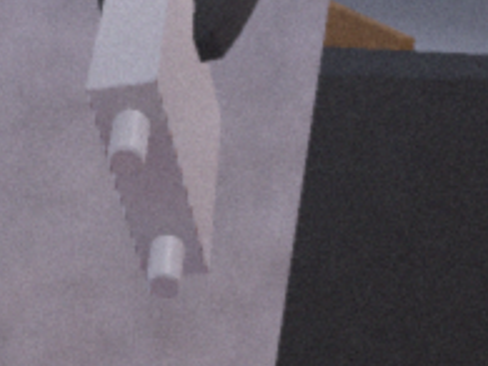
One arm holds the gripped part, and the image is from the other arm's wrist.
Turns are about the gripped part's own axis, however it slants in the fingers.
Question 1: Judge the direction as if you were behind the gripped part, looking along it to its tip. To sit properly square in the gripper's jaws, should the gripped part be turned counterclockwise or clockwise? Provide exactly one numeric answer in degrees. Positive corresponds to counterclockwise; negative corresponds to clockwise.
-4
